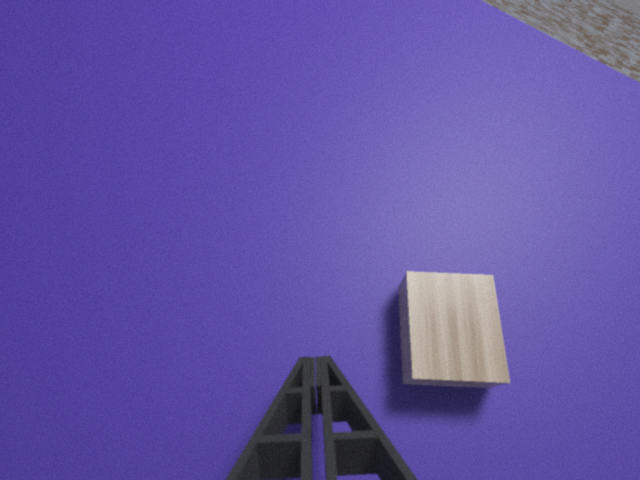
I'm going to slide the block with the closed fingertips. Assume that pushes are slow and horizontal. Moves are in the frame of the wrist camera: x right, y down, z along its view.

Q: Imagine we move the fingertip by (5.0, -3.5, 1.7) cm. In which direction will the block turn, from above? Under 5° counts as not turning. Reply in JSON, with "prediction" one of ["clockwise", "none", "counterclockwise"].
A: {"prediction": "clockwise"}

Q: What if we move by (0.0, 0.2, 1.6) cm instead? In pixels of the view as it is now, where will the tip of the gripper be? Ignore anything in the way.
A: (316, 363)
